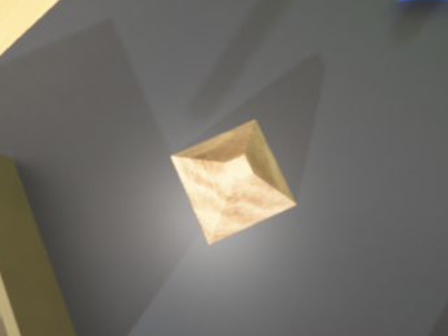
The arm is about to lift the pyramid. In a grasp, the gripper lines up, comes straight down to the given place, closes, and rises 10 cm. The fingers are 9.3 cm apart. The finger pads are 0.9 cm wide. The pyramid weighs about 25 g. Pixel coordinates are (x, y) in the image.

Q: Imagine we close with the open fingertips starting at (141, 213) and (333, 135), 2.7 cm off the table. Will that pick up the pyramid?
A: Yes
